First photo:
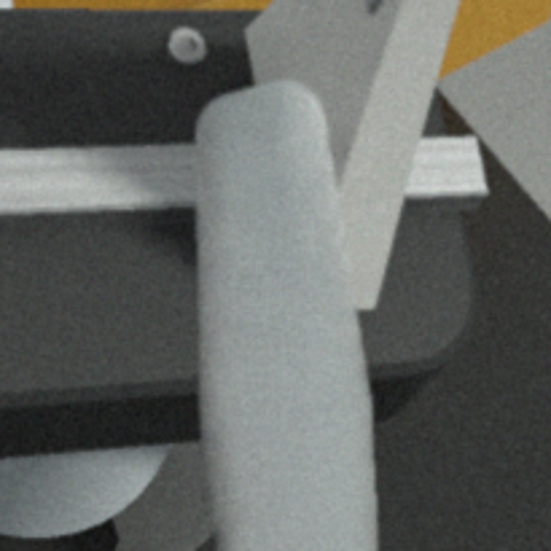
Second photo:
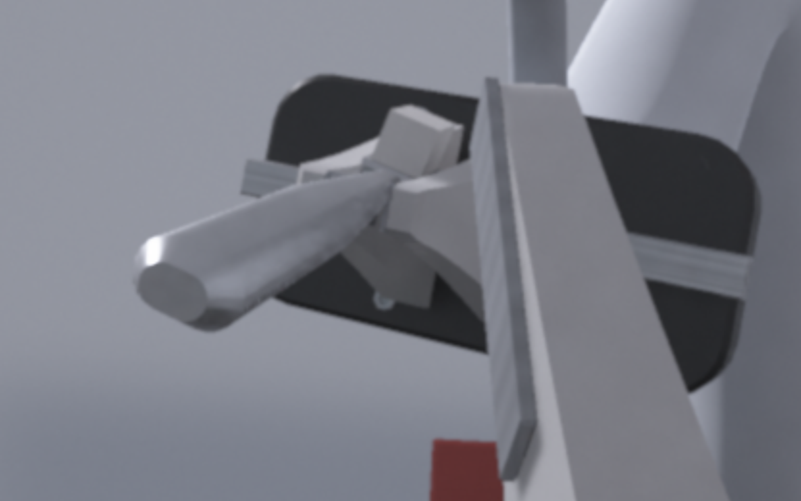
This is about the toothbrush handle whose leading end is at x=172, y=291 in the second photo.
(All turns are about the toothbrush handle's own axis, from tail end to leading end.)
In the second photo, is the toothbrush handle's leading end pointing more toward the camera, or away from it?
toward
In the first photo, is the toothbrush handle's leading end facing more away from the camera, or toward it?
away
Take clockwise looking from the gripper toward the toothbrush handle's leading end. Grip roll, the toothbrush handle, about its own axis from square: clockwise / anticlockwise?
anticlockwise
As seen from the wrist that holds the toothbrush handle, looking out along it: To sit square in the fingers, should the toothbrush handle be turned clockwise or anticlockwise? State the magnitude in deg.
14.1° clockwise
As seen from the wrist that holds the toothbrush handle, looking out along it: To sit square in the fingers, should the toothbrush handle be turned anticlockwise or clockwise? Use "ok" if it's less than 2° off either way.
clockwise
